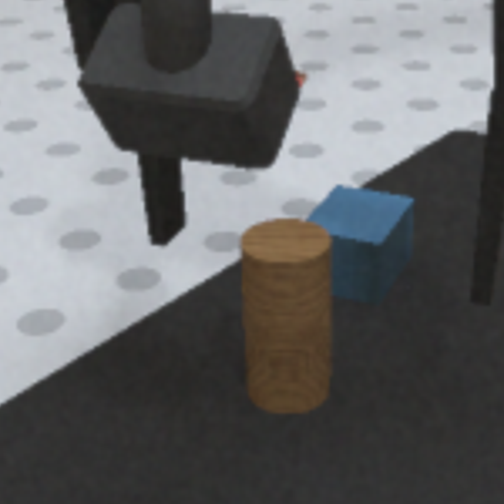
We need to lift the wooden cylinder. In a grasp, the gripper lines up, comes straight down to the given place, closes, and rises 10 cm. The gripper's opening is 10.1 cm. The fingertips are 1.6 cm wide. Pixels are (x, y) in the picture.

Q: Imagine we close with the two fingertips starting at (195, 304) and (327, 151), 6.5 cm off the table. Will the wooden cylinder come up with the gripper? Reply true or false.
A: false
